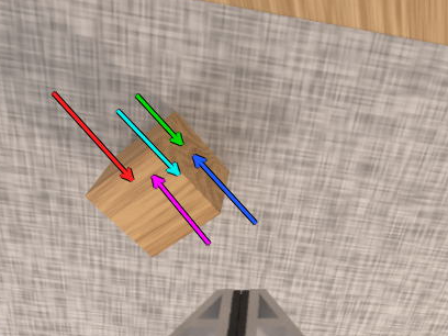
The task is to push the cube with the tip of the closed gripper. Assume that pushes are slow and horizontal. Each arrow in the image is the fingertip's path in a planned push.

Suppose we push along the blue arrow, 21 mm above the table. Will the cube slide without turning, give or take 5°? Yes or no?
No
